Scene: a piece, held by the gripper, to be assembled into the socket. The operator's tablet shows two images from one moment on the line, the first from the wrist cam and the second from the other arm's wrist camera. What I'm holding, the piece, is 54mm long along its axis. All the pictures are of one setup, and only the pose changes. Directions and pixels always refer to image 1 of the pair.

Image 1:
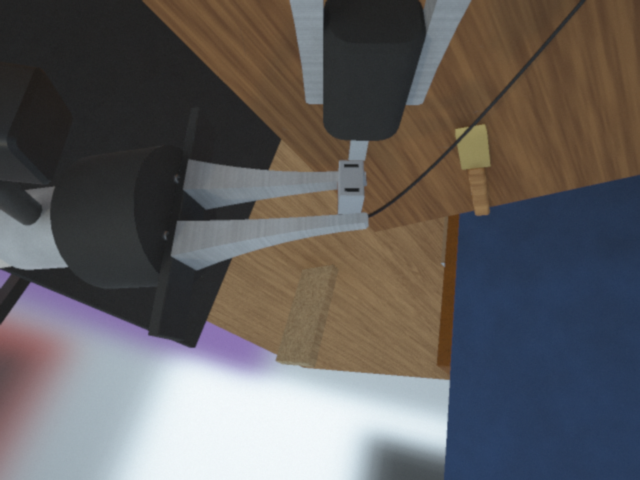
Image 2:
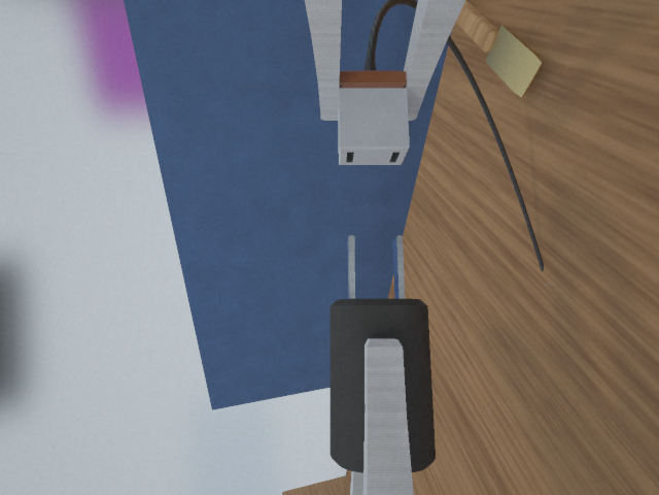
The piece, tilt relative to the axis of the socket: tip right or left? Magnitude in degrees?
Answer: 0°

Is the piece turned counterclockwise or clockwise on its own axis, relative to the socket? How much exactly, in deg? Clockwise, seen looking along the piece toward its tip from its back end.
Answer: 0°

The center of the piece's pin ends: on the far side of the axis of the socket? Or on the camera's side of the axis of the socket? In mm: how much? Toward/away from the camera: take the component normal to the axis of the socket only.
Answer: 0.0 mm

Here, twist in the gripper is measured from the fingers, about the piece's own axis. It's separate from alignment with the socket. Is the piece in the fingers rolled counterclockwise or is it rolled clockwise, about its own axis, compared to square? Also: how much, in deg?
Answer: 0°

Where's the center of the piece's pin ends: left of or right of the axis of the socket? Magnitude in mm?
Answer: 0.0 mm

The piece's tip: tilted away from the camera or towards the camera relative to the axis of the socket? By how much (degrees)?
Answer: 0°

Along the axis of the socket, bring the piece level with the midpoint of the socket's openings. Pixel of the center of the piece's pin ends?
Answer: (351, 177)

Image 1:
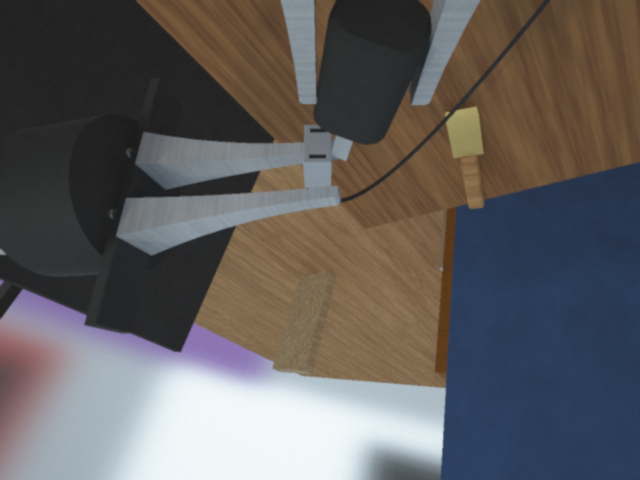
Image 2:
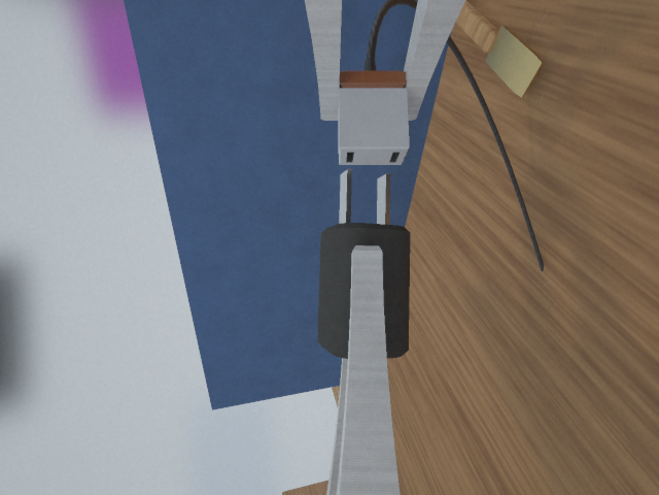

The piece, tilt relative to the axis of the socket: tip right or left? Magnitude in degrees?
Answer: left, 8°

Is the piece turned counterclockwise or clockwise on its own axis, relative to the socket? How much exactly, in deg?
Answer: clockwise, 17°

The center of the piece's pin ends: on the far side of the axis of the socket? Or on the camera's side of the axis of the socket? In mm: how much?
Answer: camera's side, 0.8 mm

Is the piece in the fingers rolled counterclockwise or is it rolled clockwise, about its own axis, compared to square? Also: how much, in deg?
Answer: clockwise, 17°

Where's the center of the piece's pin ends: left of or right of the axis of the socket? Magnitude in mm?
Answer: right, 10.2 mm

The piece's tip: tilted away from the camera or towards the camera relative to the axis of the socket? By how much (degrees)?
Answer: away, 2°

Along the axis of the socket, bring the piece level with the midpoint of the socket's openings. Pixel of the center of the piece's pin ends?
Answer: (343, 145)

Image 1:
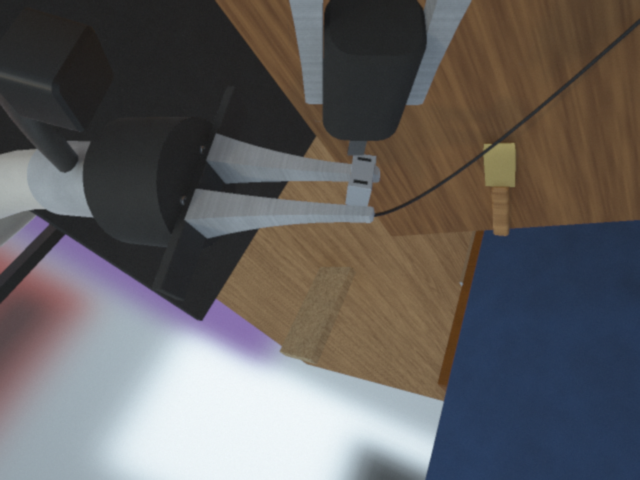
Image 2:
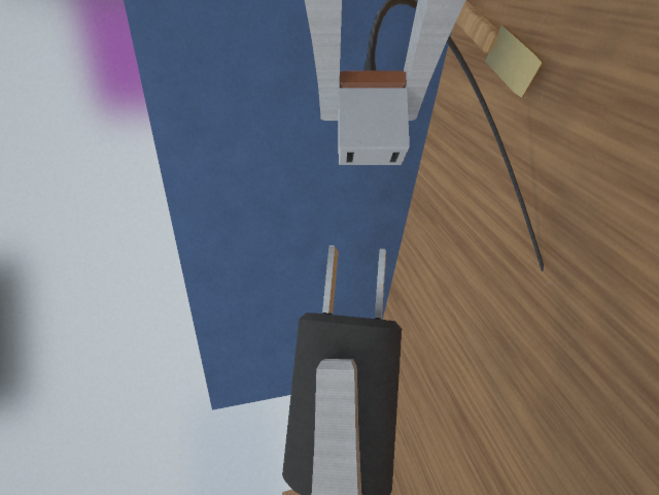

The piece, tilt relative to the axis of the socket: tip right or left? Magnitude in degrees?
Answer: left, 1°

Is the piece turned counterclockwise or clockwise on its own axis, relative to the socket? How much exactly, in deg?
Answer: counterclockwise, 10°

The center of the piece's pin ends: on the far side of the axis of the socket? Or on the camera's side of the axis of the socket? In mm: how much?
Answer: camera's side, 4.7 mm

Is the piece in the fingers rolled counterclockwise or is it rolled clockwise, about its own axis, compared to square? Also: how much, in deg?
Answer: 0°

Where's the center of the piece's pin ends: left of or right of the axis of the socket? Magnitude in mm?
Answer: left, 5.2 mm

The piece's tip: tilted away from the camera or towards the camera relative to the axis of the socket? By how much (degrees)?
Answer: away, 5°

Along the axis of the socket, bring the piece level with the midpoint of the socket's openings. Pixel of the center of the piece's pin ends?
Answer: (350, 177)

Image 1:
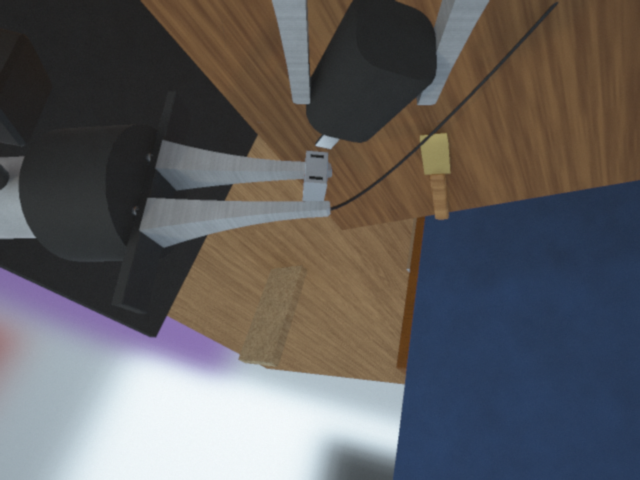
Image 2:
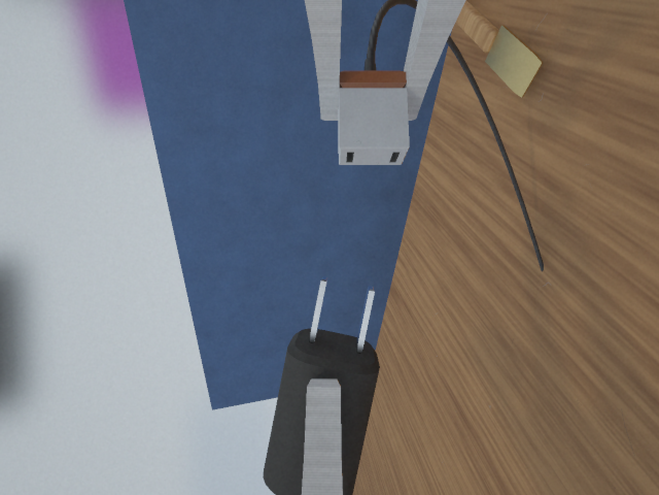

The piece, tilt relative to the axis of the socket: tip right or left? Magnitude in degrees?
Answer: left, 16°

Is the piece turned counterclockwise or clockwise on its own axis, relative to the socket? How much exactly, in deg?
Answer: counterclockwise, 1°

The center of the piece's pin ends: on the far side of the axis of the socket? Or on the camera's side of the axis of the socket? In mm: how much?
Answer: camera's side, 7.2 mm

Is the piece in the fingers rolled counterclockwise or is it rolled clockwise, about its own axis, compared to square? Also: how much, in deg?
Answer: clockwise, 3°

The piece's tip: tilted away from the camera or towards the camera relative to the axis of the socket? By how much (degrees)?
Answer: away, 10°

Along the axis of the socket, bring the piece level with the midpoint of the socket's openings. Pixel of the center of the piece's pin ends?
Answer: (316, 179)
